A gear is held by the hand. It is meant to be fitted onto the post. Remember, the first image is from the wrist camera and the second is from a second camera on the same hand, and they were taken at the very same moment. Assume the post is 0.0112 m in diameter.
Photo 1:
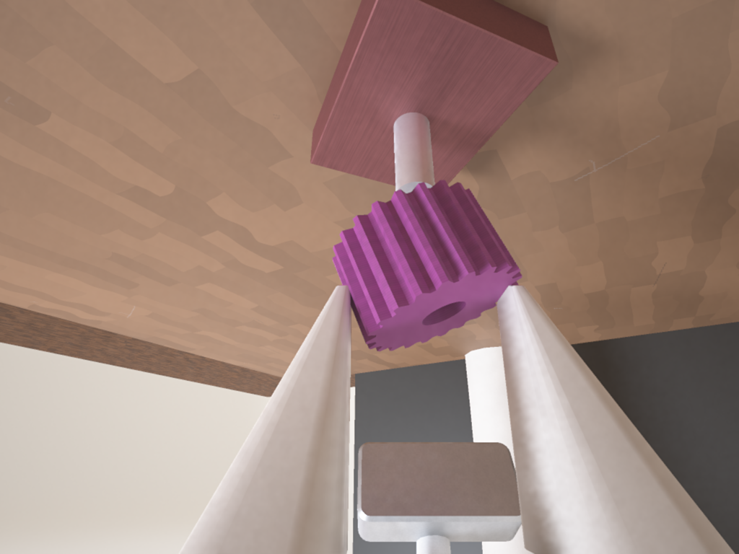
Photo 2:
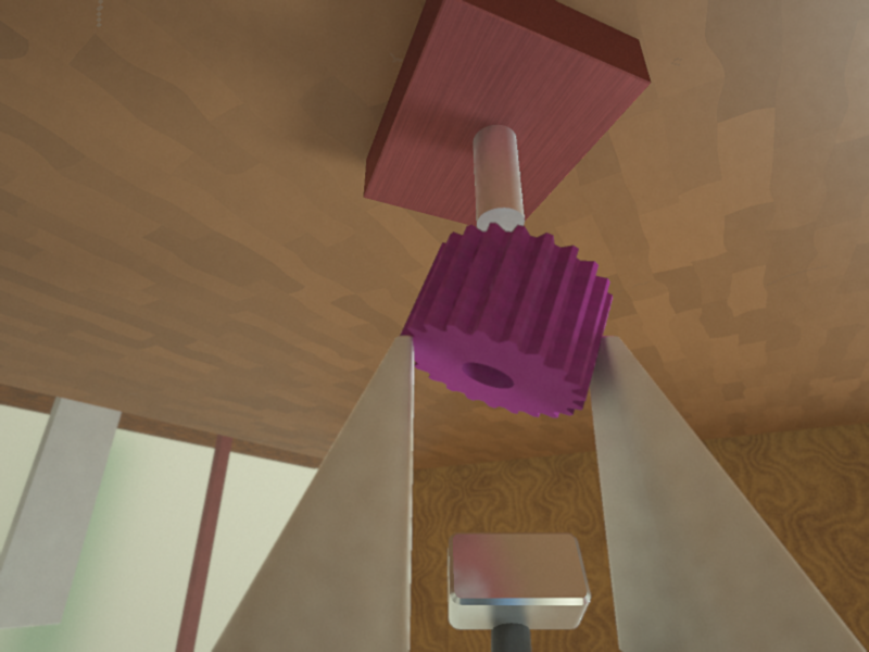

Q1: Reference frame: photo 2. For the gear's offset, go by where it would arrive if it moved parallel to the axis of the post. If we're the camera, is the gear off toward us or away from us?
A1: away from us
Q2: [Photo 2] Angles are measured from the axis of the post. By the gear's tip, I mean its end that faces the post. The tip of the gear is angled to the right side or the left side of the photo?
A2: It is angled to the right side.
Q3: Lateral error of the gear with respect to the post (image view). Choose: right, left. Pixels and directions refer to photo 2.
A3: Right
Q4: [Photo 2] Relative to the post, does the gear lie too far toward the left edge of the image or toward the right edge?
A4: It lies too far toward the right edge.
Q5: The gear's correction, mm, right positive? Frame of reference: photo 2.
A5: -3.5 mm
